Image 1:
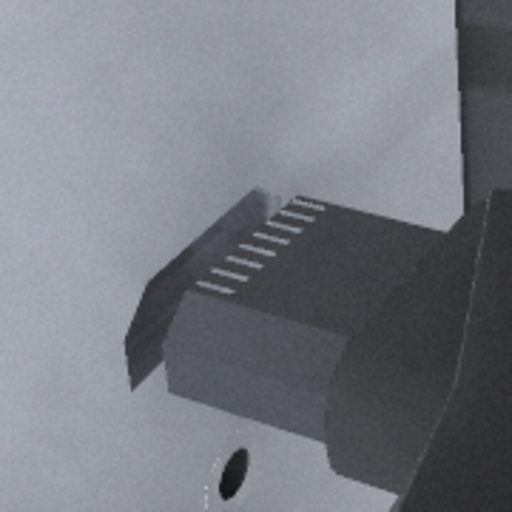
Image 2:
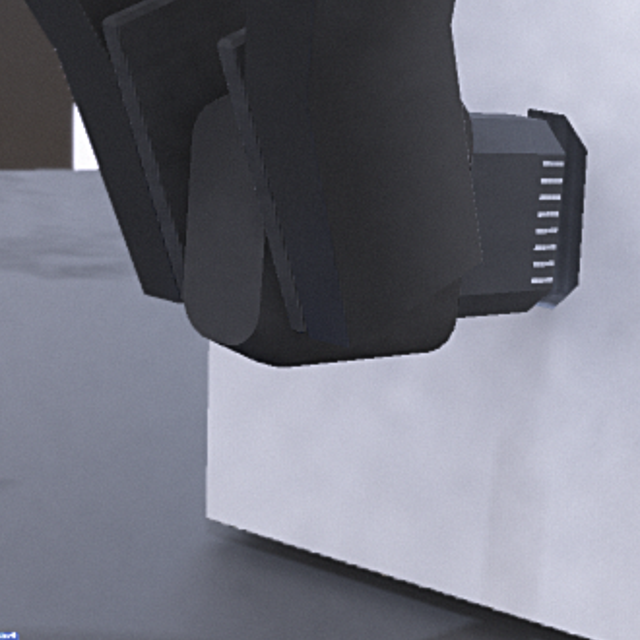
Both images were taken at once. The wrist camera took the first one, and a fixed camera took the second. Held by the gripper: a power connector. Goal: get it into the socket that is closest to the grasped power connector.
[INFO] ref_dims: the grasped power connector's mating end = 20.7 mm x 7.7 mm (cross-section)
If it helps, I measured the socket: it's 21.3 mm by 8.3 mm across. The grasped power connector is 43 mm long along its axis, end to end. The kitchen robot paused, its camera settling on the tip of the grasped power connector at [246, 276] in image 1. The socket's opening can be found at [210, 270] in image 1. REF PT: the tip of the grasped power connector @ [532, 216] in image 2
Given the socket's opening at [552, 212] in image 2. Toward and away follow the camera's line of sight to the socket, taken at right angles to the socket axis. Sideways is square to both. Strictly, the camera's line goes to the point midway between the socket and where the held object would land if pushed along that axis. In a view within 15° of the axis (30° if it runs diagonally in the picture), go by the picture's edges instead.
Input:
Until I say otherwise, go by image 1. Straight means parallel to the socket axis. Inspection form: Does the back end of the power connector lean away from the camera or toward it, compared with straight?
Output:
The back end leans 2° toward the camera.
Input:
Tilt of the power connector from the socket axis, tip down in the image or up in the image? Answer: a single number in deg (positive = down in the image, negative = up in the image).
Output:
-2
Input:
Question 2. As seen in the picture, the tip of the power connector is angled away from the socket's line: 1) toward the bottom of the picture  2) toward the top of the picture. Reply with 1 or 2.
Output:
2
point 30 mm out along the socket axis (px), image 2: [358, 234]
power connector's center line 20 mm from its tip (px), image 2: [404, 219]
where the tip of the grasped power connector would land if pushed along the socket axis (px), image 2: [553, 213]
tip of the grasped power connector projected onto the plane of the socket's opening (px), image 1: [211, 268]
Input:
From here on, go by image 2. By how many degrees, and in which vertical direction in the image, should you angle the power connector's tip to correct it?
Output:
3° up
